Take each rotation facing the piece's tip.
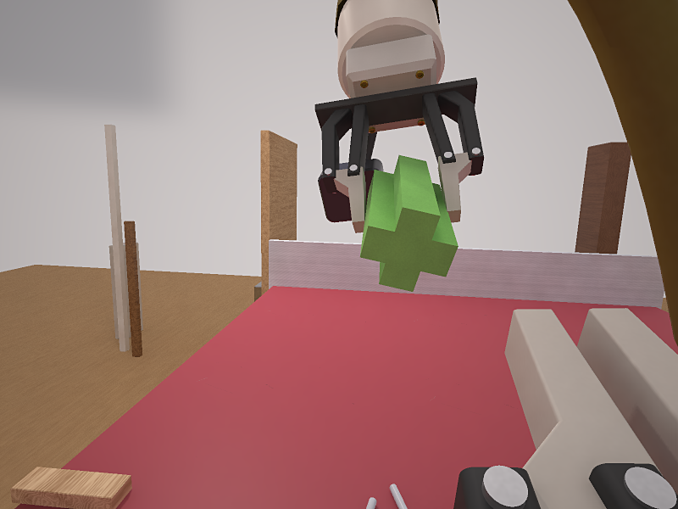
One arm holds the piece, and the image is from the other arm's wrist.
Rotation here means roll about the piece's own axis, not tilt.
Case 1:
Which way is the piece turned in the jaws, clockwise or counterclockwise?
clockwise
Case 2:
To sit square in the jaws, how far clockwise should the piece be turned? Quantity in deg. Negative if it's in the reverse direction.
-21
